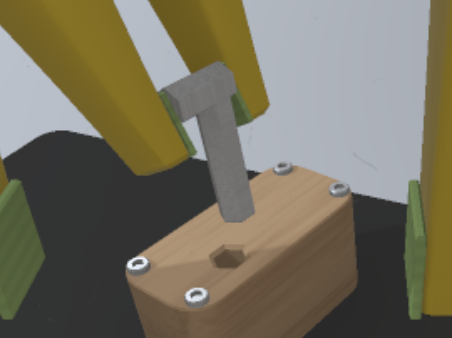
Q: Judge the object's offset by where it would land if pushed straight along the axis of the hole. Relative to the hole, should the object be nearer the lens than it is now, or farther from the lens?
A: Farther

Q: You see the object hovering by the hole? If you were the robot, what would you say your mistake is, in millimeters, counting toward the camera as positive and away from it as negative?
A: +4.9 mm

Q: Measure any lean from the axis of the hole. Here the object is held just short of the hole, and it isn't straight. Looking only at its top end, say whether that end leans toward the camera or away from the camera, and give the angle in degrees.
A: Away from the camera, 4°

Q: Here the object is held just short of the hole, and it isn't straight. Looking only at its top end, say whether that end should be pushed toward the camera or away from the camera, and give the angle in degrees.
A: Toward the camera, 4°

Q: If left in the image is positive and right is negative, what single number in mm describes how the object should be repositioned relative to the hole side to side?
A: +4.3 mm

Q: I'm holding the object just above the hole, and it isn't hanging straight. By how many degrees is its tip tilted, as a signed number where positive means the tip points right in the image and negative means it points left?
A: 2°
